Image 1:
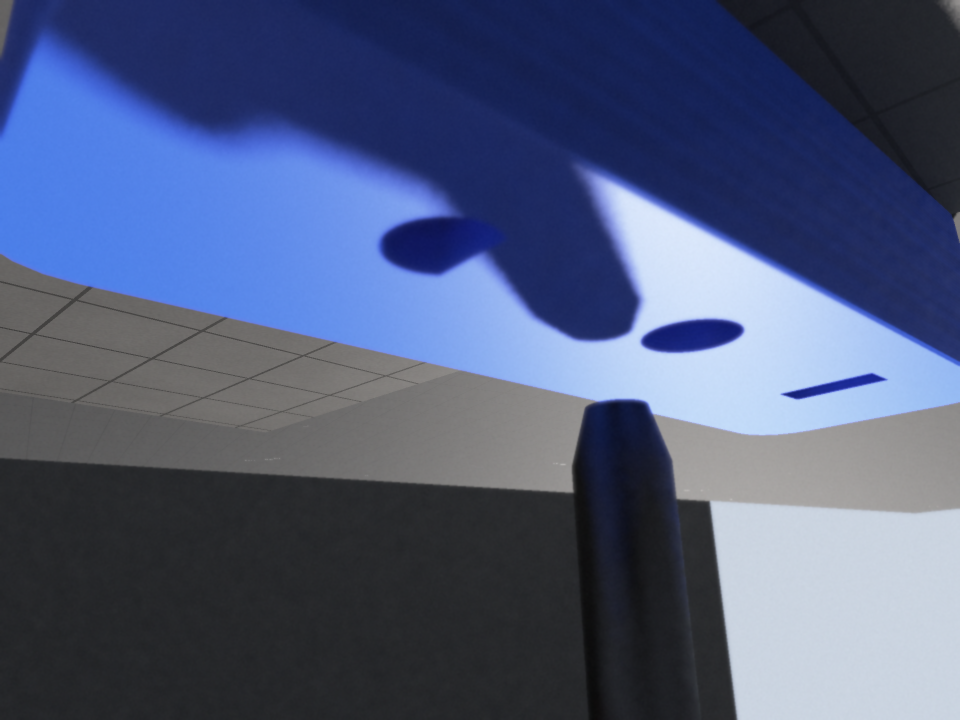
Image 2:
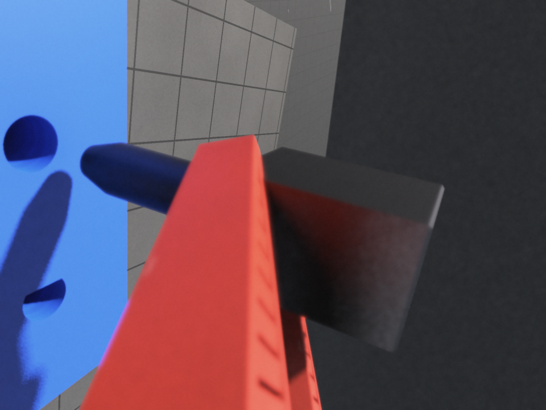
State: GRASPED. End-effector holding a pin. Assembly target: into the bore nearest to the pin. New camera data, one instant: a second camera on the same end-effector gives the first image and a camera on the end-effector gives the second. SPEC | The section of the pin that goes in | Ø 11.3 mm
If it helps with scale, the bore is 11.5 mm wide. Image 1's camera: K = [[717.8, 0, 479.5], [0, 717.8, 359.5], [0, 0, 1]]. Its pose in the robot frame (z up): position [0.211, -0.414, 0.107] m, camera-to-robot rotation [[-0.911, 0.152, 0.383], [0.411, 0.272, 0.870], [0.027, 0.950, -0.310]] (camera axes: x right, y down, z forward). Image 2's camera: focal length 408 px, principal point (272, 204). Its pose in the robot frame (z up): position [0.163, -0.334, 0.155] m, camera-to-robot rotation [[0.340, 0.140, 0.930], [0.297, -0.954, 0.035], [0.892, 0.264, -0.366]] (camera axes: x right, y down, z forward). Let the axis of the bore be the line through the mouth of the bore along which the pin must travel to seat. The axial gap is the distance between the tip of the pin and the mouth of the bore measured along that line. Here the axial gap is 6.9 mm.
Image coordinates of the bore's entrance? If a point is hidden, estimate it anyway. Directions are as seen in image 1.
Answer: (691, 336)

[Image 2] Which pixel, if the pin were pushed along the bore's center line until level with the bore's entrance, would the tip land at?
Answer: (71, 154)

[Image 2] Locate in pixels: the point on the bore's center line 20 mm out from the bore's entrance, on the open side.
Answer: (107, 167)

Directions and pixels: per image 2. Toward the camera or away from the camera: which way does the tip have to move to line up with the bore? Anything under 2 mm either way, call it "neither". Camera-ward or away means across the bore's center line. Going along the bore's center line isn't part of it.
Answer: Toward

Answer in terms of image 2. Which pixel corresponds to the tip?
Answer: (94, 161)

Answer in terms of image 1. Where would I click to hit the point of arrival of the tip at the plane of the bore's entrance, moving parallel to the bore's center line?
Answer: (611, 350)

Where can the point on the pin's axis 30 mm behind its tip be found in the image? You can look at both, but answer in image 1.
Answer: (641, 687)

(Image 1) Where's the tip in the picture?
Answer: (616, 406)

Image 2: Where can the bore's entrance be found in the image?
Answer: (32, 144)

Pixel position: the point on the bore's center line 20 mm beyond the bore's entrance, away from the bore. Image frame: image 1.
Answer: (714, 515)

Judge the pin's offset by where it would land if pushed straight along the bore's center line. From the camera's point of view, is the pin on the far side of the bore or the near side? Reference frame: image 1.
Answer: The far side
